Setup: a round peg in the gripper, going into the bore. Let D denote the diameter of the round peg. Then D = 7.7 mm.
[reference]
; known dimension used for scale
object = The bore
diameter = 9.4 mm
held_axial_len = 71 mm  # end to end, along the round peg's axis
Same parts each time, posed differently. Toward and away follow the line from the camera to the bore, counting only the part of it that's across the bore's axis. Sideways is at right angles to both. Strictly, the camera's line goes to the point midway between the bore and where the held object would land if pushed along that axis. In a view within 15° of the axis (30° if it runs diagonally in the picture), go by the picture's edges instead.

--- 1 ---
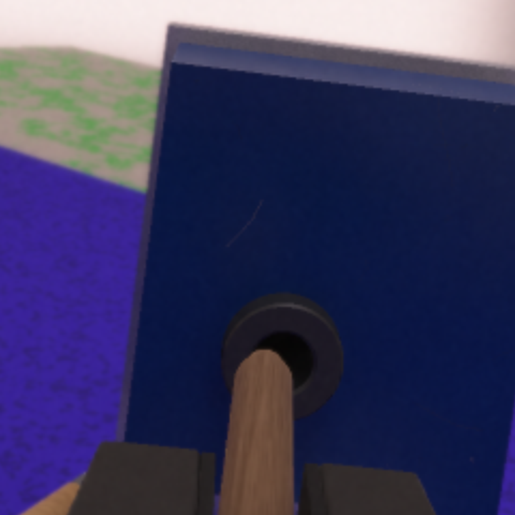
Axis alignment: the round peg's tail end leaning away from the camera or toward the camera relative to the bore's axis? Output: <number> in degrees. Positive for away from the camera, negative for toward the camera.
-1

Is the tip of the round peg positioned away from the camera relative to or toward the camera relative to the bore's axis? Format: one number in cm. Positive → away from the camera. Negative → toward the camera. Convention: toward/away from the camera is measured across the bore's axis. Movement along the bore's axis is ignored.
-0.62

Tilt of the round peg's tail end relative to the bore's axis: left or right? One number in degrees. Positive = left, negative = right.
3

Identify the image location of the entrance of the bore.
[282, 364]

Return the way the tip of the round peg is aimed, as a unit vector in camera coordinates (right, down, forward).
[0.01, -0.08, 1.00]

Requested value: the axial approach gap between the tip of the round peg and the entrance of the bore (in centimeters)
1.54 cm

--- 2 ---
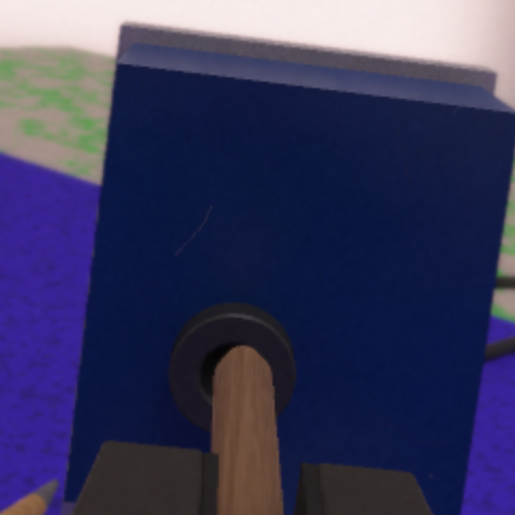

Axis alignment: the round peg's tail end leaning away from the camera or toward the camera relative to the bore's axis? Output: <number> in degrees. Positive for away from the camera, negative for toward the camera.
0

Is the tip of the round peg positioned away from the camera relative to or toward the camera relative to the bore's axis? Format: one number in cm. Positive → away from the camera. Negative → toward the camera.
-0.59

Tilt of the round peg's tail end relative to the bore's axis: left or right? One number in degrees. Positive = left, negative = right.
0

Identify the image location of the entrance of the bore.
[232, 376]

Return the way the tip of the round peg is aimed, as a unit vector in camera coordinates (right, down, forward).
[-0.05, -0.09, 1.00]

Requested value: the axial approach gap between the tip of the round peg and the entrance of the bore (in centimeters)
0.97 cm

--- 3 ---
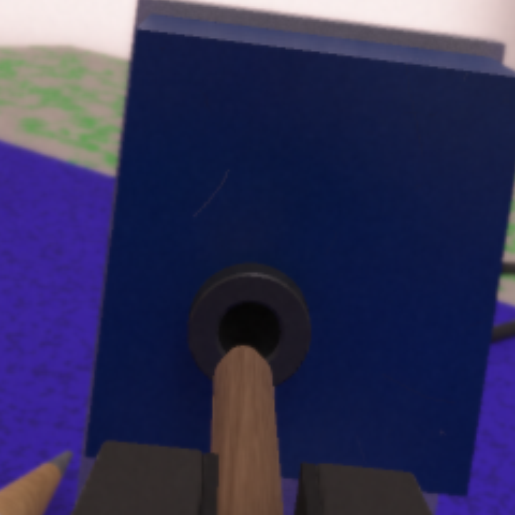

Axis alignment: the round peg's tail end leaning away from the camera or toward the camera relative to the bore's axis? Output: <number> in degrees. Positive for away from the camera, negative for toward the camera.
0

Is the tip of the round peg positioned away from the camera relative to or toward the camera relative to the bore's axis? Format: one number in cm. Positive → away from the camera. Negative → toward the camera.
-0.14

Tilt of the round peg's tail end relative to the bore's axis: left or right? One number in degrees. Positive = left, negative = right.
0

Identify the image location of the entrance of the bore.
[249, 334]

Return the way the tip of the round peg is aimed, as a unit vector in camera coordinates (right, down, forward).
[-0.05, -0.09, 1.00]

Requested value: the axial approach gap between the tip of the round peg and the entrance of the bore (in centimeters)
1.43 cm

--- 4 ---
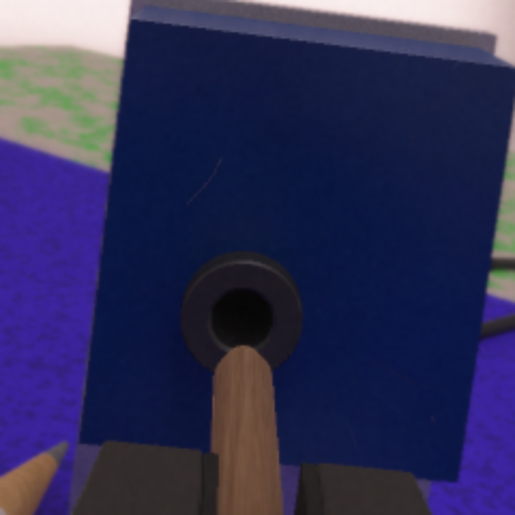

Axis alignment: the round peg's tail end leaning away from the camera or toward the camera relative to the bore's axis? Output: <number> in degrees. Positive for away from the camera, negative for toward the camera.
0

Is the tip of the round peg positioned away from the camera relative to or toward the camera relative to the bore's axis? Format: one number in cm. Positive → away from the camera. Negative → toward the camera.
0.00

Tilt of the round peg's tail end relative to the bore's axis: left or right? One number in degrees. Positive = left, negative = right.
0

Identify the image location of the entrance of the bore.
[241, 321]

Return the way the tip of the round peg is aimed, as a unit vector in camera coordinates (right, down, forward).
[-0.05, -0.09, 1.00]

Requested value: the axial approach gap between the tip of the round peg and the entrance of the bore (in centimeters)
1.60 cm

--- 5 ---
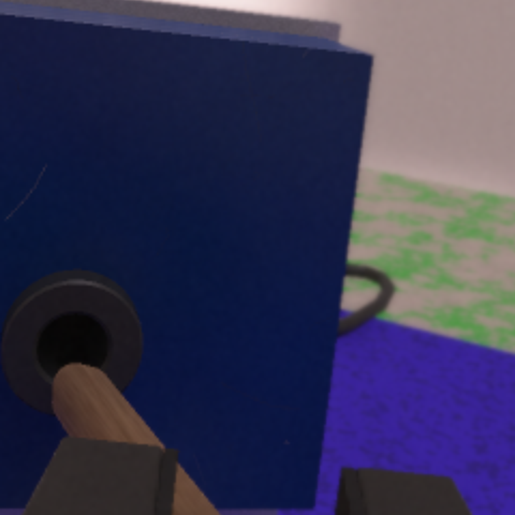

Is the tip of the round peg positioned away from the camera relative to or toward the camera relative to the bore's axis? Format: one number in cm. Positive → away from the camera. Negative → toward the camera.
0.42

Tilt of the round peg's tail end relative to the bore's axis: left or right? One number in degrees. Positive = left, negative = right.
-13

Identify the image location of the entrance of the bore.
[73, 349]

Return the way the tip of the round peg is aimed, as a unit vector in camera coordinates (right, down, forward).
[-0.44, -0.05, 0.90]

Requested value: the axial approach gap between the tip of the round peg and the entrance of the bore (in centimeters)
0.07 cm

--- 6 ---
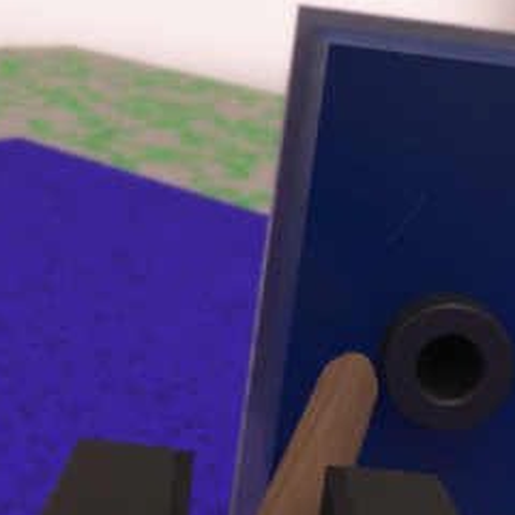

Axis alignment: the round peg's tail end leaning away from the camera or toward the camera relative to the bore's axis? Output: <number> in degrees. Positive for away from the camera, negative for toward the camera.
-6

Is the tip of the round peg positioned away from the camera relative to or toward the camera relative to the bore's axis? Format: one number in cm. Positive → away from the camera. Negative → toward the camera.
-0.65

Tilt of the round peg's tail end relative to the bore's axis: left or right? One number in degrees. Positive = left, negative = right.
14

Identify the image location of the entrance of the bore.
[450, 369]

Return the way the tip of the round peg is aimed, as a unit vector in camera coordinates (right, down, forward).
[0.22, -0.08, 0.97]

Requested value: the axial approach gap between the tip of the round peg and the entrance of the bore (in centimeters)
0.40 cm

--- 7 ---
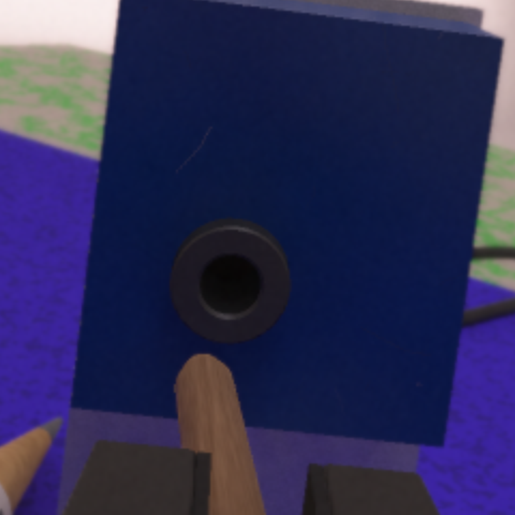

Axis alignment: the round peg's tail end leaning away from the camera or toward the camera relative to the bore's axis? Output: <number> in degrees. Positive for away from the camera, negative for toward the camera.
-2

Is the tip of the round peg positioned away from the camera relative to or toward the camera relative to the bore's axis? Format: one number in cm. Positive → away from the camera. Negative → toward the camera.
0.54

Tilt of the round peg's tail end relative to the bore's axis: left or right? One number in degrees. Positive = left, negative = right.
-5

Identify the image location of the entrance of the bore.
[230, 286]

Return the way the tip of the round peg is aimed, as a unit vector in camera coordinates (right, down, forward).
[-0.14, -0.06, 0.99]

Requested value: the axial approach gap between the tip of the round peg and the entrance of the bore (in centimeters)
1.94 cm

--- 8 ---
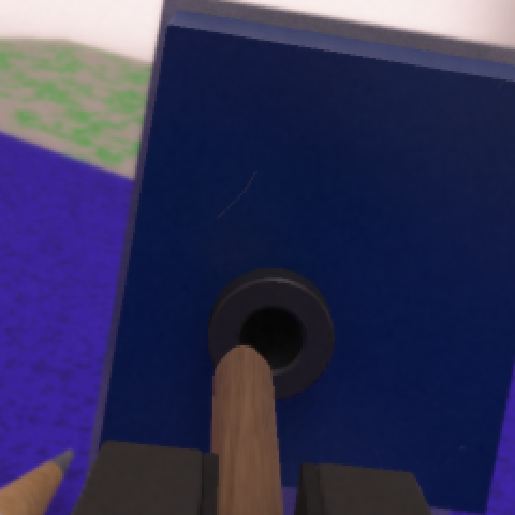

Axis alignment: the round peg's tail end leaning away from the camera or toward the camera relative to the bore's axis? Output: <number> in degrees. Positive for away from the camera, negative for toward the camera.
0

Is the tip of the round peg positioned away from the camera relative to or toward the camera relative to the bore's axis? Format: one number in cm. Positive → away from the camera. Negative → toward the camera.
-0.11

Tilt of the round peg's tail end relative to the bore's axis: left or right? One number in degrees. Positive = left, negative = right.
0

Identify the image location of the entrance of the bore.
[271, 340]

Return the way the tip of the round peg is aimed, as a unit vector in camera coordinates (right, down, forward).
[-0.05, -0.09, 1.00]

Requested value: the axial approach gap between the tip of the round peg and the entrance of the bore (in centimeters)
1.05 cm
